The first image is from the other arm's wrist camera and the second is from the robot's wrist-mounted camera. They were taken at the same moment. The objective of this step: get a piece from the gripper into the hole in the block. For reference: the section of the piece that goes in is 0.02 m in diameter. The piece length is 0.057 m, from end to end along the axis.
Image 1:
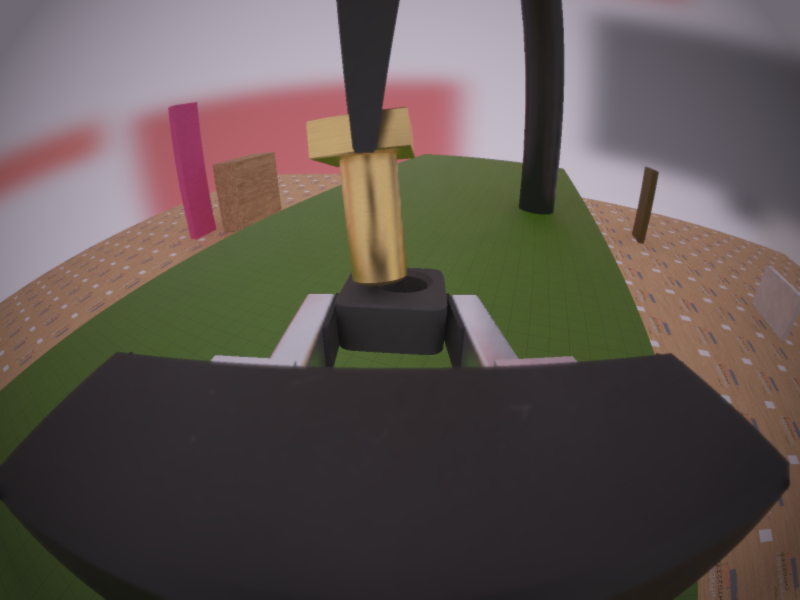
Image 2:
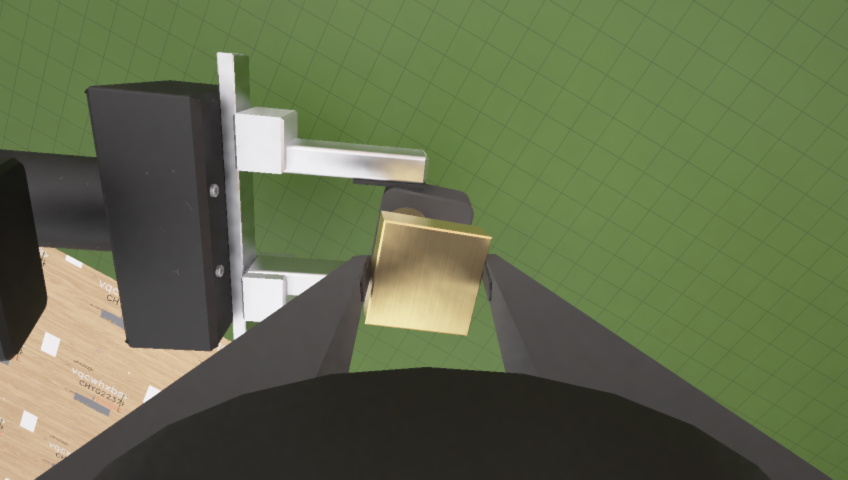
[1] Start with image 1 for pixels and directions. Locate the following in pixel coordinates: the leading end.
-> (380, 280)
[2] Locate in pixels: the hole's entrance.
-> (402, 280)
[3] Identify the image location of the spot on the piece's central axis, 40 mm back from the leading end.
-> (368, 169)
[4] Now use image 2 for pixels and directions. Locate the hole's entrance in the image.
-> (428, 247)
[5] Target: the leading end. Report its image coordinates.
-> (404, 230)
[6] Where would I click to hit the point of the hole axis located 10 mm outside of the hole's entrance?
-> (428, 257)
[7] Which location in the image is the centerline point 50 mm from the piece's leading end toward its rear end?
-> (424, 272)
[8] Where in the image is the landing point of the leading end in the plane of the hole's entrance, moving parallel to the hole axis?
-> (405, 226)
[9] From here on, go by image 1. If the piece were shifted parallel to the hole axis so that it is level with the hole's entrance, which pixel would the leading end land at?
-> (380, 291)
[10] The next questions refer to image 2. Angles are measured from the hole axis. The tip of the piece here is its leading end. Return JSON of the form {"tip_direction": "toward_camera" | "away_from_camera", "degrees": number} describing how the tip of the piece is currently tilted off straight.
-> {"tip_direction": "away_from_camera", "degrees": 5}
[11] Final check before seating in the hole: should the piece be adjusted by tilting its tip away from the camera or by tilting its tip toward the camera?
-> It should be adjusted by tilting its tip 5° toward the camera.
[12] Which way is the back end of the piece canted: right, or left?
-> It's canted right.
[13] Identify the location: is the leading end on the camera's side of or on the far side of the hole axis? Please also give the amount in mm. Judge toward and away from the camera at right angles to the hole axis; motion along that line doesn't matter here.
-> Camera's side, 9.2 mm
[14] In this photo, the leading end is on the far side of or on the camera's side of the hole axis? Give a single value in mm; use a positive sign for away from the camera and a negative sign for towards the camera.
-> -9.2
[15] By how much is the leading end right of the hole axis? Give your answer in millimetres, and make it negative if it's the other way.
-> -10.1
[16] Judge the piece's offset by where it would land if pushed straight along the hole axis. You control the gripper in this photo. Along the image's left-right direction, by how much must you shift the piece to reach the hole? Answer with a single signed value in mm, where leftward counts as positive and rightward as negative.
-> -10.1 mm
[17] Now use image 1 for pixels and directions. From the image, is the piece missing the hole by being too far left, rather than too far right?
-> Yes
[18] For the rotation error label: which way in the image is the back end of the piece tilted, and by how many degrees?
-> Left, 6°
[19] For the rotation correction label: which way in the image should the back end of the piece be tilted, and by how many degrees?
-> Right, 6°
